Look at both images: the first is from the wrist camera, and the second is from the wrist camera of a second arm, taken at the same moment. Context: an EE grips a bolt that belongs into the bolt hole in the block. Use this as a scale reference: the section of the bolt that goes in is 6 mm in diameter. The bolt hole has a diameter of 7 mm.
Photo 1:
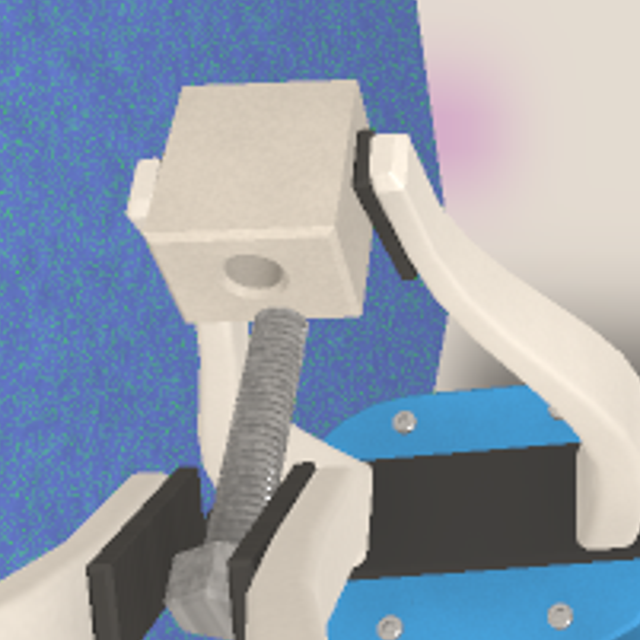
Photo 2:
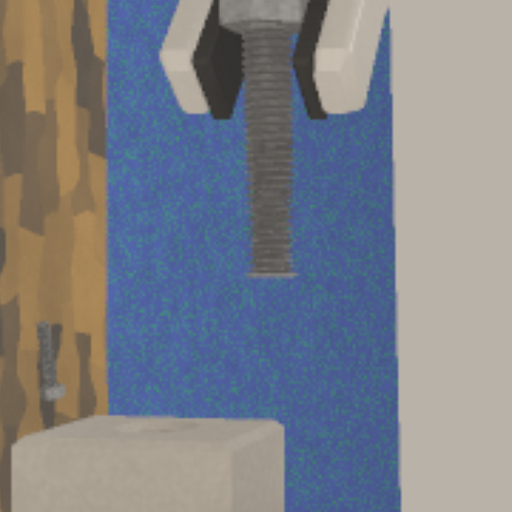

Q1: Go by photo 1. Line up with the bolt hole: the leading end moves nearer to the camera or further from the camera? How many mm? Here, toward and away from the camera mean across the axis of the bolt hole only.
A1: Further, 14.3 mm
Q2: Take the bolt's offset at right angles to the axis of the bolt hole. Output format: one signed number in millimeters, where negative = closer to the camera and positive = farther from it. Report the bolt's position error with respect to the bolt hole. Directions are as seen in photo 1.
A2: -14.3
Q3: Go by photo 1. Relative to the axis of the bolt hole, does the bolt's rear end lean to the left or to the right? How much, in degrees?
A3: Left, 1°
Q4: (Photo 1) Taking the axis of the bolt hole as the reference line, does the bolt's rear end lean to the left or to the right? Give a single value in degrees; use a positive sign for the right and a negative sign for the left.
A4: -1
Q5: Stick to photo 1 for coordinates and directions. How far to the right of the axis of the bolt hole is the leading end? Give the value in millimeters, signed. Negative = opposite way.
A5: 4.1
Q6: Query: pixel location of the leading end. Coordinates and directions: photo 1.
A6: [281, 321]
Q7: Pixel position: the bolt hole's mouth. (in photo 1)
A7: [252, 277]
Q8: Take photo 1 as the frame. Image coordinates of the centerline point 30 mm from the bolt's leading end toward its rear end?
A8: [229, 579]
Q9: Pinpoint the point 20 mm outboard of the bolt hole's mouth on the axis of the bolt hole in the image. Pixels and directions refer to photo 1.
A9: [224, 415]
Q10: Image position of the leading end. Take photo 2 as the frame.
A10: [271, 276]
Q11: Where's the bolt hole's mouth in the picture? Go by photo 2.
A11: [158, 426]
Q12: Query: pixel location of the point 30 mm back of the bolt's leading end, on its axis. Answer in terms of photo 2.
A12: [267, 17]
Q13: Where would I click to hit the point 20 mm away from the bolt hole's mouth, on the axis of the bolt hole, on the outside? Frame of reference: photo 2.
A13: [158, 241]
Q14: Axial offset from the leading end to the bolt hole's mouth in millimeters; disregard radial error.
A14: 16.1 mm
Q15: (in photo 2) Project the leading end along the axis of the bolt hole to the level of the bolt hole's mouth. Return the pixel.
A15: [271, 413]
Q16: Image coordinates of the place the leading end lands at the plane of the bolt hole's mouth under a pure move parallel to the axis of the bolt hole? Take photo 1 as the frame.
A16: [301, 209]
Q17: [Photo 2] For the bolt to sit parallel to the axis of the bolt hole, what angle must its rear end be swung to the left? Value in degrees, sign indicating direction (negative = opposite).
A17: -1
